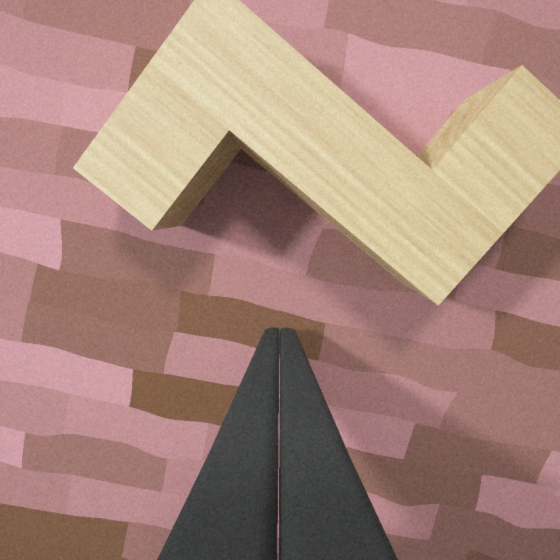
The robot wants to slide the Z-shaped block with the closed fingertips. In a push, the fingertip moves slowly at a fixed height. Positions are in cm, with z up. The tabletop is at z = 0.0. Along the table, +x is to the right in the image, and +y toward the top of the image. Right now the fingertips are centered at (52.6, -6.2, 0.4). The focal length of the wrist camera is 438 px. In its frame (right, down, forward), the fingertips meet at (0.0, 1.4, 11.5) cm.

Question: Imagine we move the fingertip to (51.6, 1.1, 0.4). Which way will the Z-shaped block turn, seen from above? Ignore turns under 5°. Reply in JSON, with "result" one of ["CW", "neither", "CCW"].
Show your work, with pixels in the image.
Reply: The push goes from (279, 334) to (240, 37).
In the image, it goes mostly up.
The center of mass is at (324, 158). Projected to the push's height, it's at (321, 162).
The push's line passes left of the center of mass.
Pushing up, left of the center of mass, turns it clockwise.
Answer: {"result": "CW"}

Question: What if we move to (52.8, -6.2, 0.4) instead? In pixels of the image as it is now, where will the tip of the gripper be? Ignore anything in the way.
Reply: (287, 334)
